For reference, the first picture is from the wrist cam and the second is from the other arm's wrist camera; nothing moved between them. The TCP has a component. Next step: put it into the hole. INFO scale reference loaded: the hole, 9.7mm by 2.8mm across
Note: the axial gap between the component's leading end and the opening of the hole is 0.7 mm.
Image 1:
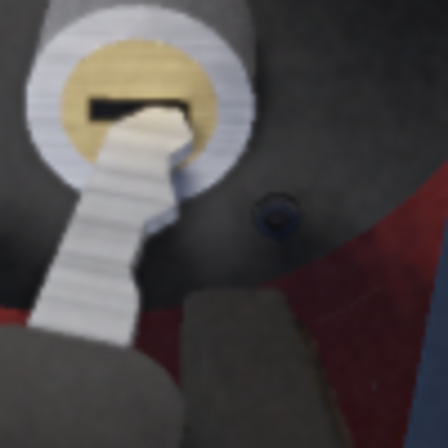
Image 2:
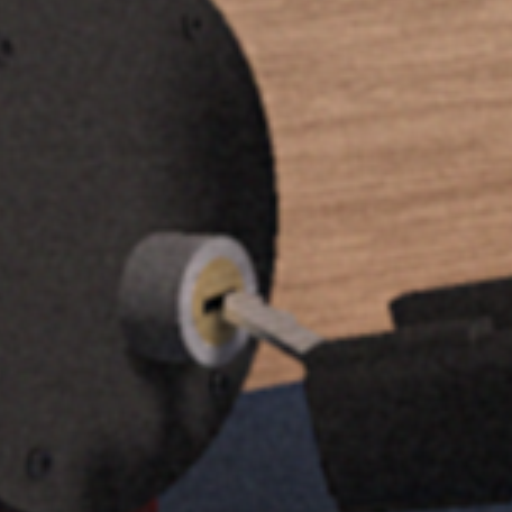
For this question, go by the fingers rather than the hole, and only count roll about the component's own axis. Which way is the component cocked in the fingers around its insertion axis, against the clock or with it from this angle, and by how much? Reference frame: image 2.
Against the clock, 7°
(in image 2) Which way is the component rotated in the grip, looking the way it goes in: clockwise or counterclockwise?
counterclockwise
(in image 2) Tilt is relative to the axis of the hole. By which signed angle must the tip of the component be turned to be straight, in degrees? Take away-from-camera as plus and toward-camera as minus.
-8°
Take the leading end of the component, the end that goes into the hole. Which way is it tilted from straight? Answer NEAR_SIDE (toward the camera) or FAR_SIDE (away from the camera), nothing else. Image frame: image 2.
FAR_SIDE
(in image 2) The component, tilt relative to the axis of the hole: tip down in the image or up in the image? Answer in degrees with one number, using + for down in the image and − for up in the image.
-19
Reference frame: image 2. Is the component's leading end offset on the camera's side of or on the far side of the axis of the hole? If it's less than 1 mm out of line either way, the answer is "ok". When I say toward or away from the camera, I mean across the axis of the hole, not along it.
Far side
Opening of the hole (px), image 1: x=138, y=111
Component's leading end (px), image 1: x=167, y=116
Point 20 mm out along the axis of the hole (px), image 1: x=120, y=233
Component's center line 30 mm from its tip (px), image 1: x=65, y=374
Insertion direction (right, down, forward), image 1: [0.14, -0.67, 0.73]
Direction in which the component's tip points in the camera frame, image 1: [0.33, -0.82, 0.47]
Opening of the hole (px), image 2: x=219, y=301
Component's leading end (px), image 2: x=232, y=298
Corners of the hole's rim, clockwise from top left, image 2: x=201, y=299, x=235, y=287, x=236, y=303, x=202, y=316
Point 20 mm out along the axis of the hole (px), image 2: x=321, y=310
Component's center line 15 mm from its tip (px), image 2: x=293, y=334
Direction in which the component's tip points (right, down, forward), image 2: [-0.64, -0.34, 0.69]
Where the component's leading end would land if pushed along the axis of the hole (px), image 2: x=228, y=298
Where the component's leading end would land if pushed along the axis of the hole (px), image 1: x=168, y=112
